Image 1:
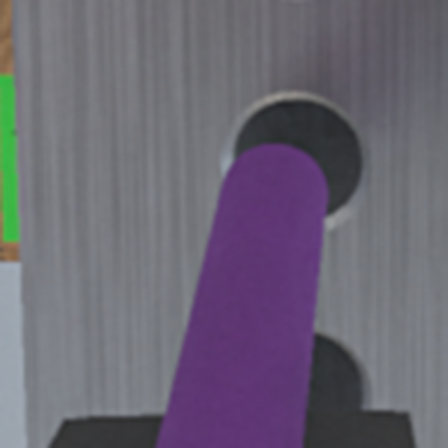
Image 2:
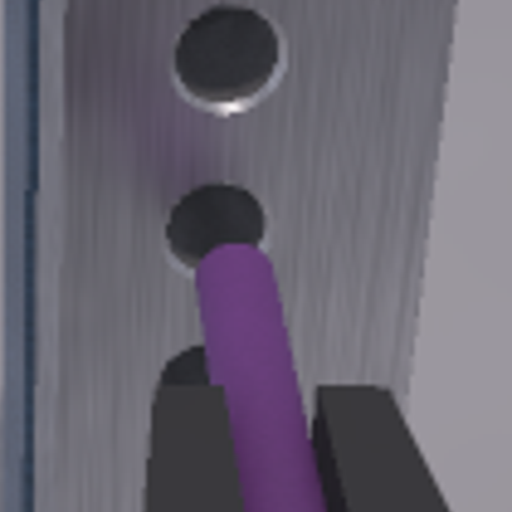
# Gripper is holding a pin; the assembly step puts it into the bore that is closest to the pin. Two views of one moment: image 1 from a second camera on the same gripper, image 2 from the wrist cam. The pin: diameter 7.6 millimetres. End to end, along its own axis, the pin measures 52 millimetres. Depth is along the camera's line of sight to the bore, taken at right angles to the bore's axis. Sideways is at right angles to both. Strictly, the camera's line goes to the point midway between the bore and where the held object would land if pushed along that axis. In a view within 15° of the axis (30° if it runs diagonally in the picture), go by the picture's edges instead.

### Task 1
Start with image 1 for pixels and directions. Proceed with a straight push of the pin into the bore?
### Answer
Not yet. Tilt the pin's rear end 6° left, pivoting on its tip. Then guide it straight in.
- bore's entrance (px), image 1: x=296, y=164
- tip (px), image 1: x=274, y=194
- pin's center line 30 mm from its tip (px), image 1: x=234, y=419
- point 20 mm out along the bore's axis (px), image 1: x=244, y=283
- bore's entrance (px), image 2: x=217, y=232
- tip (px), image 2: x=235, y=278
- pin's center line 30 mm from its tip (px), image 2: x=268, y=463
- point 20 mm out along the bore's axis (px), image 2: x=259, y=341
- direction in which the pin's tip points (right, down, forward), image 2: [0.00, -0.48, 0.88]
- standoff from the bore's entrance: 8 mm
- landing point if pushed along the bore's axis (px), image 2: x=220, y=238
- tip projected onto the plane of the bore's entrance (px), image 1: x=292, y=154

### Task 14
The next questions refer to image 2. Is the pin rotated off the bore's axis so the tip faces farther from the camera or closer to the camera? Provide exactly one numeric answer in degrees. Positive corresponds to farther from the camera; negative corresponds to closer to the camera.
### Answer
+3

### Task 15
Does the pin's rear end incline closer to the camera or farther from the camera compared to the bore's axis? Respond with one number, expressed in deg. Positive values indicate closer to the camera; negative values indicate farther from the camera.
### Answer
+3
